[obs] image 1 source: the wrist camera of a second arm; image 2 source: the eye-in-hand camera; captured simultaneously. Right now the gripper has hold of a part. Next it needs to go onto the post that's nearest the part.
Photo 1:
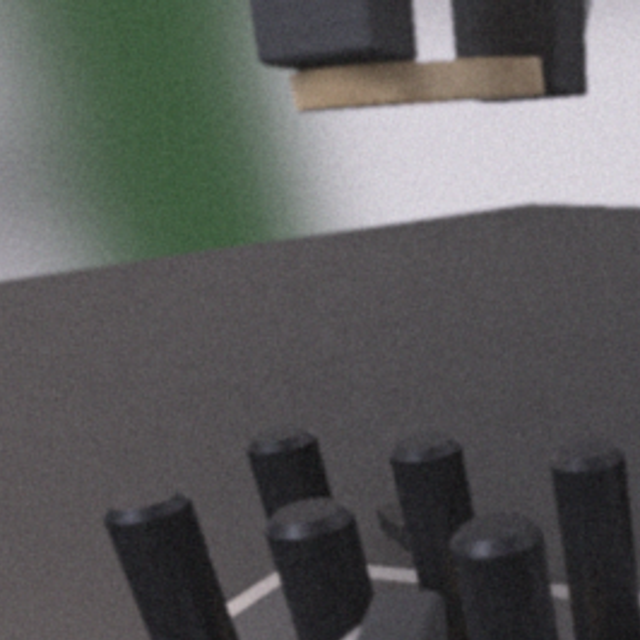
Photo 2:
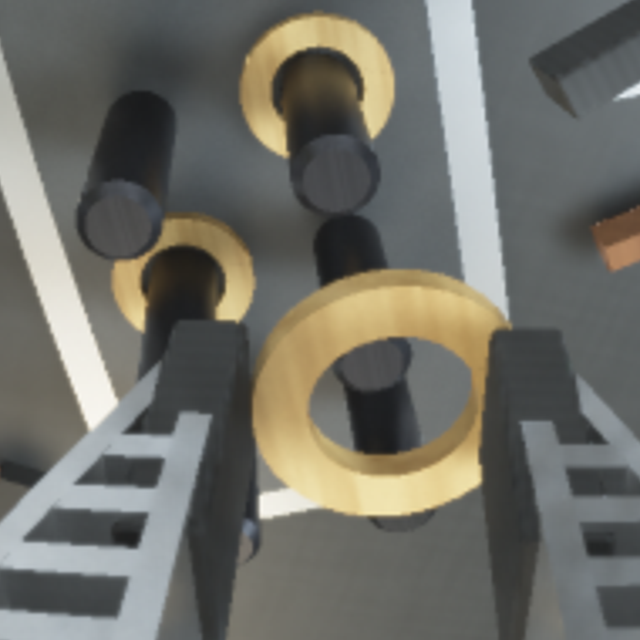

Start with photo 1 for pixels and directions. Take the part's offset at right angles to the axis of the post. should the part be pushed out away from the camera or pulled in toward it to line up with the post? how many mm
pushed out away from the camera, 1.3 mm
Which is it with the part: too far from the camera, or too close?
Too close to the camera, 1.3 mm.
